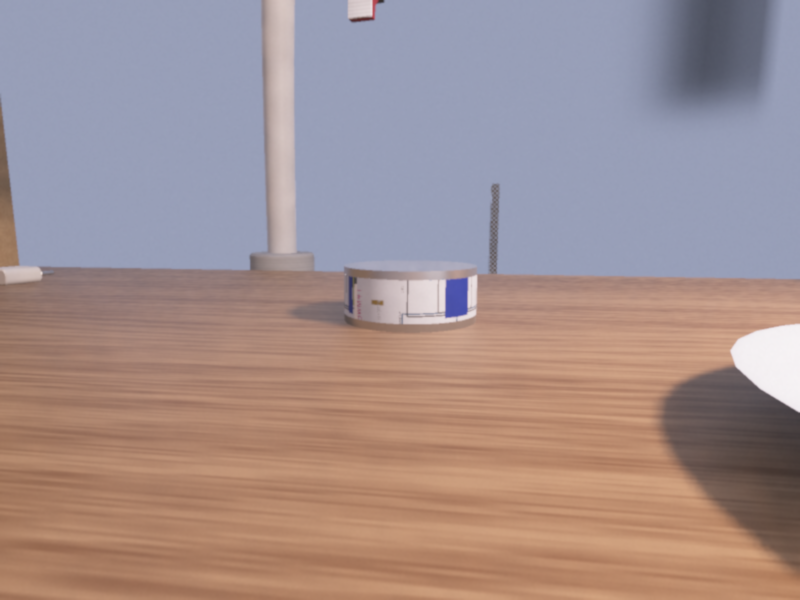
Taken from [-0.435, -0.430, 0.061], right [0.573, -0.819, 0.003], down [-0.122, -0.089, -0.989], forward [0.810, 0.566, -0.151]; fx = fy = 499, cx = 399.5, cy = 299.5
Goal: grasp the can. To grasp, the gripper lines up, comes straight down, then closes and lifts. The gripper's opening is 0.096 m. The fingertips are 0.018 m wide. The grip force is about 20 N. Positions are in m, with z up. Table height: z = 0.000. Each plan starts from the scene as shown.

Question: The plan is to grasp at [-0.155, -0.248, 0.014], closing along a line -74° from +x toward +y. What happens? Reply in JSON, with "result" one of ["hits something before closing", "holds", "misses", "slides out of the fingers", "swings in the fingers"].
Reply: {"result": "holds"}

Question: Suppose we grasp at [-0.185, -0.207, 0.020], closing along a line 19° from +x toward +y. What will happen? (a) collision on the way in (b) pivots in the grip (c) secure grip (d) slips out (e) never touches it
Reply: d

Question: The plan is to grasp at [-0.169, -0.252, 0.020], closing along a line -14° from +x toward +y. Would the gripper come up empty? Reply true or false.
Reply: false

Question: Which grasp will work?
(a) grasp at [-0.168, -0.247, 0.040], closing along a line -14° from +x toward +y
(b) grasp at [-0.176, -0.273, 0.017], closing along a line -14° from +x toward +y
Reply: (b)

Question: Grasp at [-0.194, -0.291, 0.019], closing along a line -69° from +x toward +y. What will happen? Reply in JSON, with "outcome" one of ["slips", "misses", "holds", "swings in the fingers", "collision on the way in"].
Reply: {"outcome": "collision on the way in"}

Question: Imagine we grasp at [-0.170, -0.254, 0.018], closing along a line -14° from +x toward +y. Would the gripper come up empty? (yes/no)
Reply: no

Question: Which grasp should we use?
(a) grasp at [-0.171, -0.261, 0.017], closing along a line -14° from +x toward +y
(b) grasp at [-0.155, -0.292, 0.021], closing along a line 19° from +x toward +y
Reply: (a)

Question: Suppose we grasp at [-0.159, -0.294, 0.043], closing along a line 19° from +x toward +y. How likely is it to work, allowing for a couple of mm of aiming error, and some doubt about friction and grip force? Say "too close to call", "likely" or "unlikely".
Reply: unlikely

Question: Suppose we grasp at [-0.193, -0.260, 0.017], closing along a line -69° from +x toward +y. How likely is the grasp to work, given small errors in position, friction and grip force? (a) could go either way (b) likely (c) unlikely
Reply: a
